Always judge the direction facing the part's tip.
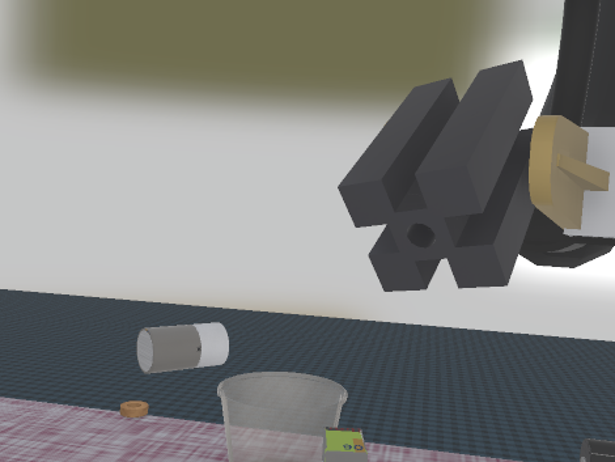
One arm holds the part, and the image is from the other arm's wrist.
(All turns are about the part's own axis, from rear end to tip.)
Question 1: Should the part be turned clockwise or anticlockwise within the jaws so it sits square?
clockwise
